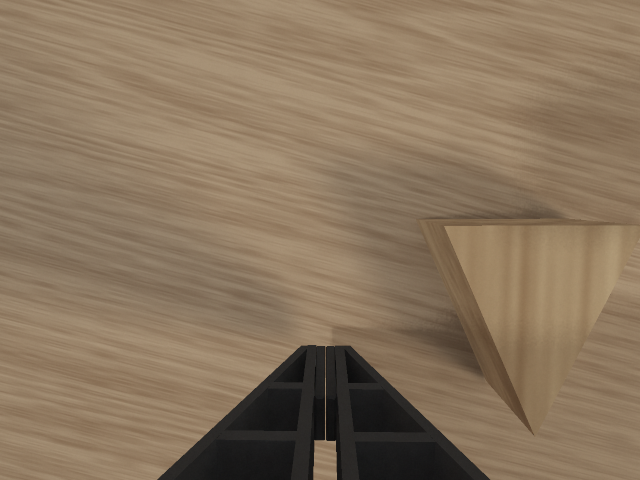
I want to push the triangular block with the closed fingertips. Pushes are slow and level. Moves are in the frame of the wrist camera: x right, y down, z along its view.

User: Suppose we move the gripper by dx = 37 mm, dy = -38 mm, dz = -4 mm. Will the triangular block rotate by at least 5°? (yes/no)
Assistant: yes
